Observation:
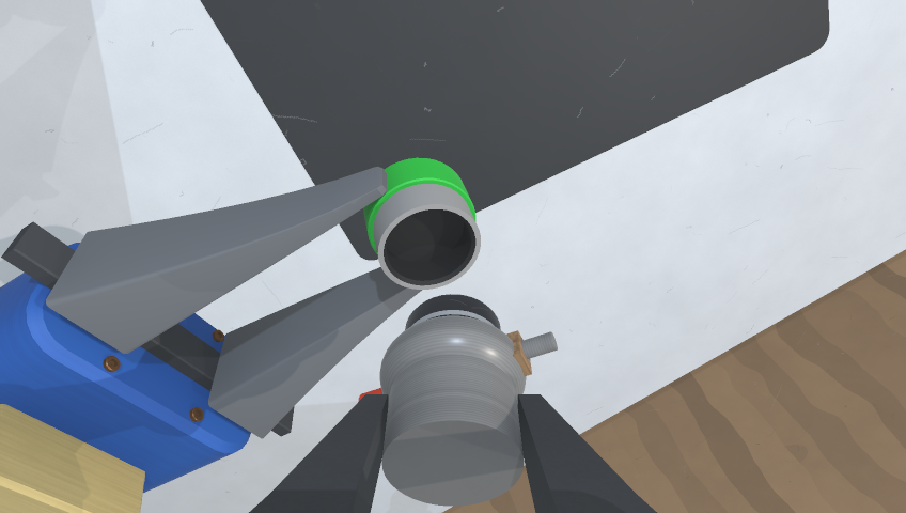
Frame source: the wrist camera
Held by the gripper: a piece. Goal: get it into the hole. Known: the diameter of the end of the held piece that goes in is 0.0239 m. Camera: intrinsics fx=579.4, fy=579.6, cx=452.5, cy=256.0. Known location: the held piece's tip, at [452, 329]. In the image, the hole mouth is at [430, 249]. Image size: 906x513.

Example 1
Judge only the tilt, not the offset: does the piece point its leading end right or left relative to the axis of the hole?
Right

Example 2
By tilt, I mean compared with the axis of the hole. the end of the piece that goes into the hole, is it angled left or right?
right

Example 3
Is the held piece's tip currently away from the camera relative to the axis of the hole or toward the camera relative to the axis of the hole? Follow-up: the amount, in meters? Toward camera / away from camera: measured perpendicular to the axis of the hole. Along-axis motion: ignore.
Away, 0.0068 m

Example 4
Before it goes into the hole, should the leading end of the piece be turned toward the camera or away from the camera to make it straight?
toward

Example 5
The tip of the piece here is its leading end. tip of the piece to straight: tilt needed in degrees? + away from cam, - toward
-5°

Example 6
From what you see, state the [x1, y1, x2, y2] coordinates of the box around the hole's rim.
[387, 212, 472, 283]

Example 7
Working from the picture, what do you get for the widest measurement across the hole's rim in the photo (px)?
87 px

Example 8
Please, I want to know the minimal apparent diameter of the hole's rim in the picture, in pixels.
68 px

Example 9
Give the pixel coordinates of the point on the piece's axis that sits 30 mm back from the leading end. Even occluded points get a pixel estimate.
[452, 426]

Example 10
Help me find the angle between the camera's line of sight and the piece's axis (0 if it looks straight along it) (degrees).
43°

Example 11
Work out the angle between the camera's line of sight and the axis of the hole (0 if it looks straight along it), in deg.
38°

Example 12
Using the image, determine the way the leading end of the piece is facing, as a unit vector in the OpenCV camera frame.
[0.00, -0.58, 0.81]

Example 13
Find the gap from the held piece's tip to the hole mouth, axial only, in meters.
0.0252 m

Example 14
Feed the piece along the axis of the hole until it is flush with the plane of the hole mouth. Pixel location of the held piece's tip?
[433, 268]

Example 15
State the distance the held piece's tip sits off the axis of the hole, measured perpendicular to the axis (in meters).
0.0069 m

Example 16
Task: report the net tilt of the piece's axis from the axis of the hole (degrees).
13°
